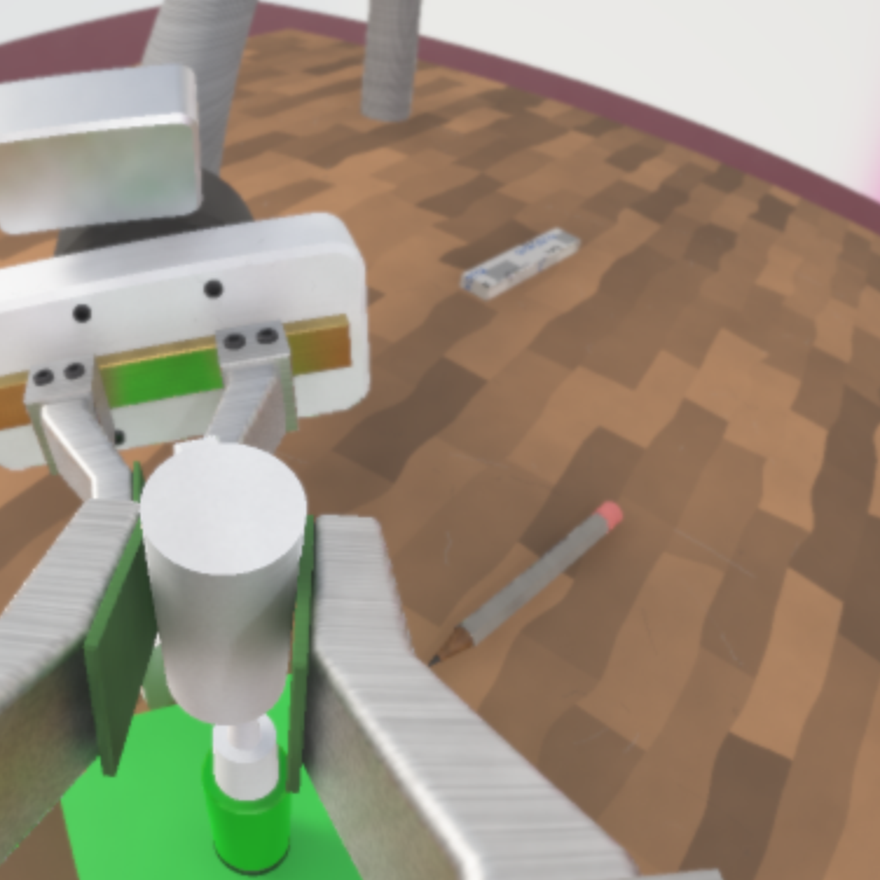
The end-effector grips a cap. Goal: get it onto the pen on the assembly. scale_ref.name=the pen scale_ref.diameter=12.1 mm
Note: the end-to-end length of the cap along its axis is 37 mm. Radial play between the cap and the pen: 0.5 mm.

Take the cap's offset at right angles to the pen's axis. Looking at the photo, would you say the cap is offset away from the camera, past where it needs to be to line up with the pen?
No
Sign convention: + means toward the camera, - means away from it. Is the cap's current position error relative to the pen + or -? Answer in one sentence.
The error is +.
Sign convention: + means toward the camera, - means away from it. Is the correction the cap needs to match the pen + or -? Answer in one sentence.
The correction is -.
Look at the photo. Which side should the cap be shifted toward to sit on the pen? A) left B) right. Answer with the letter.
B
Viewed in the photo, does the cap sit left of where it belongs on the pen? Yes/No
Yes
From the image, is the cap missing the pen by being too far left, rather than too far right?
Yes
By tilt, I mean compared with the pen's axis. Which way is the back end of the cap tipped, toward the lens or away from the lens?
Toward the lens
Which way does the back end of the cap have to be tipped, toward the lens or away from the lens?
Away from the lens
